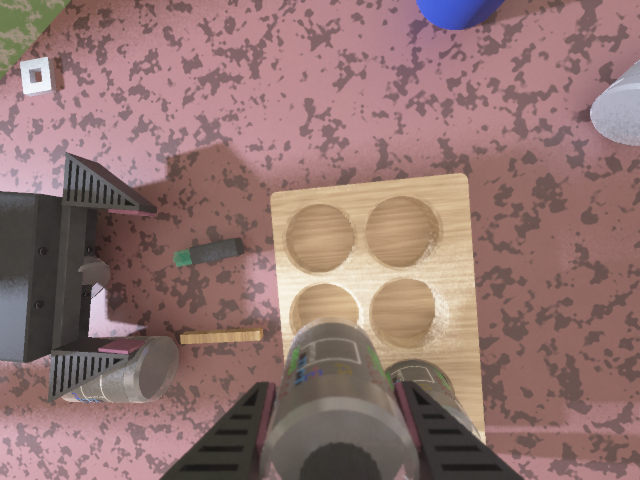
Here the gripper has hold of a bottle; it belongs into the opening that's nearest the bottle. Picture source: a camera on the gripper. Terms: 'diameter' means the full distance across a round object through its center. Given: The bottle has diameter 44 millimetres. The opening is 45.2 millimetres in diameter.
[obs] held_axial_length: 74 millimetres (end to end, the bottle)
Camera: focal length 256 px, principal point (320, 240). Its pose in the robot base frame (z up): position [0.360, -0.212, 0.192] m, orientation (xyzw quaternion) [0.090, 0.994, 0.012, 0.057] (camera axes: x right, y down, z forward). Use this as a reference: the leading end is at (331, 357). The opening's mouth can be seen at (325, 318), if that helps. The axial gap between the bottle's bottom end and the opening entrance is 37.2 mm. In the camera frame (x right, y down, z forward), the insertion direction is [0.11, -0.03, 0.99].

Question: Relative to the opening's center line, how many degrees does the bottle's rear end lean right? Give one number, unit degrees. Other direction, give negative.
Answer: 6.1
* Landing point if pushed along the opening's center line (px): (335, 329)
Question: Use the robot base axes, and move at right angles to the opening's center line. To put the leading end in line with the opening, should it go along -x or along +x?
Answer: +x
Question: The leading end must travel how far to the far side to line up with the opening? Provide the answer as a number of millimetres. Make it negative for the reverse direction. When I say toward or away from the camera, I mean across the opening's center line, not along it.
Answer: -5.6
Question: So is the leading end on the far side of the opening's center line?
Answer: Yes
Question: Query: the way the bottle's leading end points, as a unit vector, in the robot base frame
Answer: [0.09, -0.06, -0.99]
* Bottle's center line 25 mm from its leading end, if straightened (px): (327, 387)
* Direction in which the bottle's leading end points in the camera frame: [0.01, -0.07, 1.00]
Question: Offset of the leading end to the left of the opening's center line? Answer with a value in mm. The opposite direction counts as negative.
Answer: -7.6
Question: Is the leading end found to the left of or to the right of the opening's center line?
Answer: Right
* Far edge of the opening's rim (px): (319, 351)
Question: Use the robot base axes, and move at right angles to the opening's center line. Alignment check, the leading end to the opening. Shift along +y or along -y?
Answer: -y
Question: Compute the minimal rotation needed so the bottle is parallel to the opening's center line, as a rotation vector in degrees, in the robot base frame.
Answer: [3, 5, 0]
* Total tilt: 6.2 degrees
